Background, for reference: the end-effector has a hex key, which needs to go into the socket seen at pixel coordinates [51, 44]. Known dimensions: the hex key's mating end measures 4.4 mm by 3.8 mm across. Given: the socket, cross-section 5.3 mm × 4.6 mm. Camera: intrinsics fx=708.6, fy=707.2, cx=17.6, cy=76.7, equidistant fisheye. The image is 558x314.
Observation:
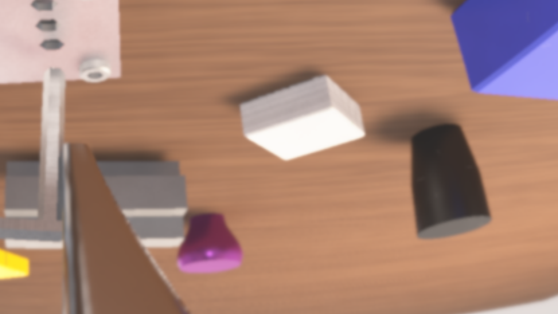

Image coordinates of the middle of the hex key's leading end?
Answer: [54, 72]

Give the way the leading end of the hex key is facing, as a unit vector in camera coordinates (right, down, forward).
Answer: [0.06, -0.74, 0.67]

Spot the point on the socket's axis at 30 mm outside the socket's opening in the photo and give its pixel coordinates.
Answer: [52, 185]

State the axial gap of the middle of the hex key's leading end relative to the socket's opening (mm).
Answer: 3.8 mm

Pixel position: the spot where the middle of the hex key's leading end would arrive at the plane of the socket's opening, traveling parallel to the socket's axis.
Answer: [54, 56]

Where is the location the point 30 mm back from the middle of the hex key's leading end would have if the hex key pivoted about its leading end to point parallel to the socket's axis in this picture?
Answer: [55, 212]

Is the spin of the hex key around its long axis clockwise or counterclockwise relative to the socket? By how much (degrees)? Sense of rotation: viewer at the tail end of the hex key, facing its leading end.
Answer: Can't tell exactly from this view: somewhere between 22 deg clockwise and 9 deg counterclockwise. I'd look again from closer, or from another side.

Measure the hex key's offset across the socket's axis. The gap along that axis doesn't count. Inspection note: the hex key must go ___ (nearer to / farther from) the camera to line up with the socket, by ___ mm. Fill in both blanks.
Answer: Nearer to, 5.2 mm

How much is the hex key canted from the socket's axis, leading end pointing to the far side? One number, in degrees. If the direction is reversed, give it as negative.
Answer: 15

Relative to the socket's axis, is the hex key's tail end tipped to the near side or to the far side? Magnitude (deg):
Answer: Near side, 15 deg

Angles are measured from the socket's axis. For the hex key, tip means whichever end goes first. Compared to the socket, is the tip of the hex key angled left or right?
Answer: Right.

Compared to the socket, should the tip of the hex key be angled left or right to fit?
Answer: Left.

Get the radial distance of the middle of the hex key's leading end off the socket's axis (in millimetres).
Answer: 5.2 mm
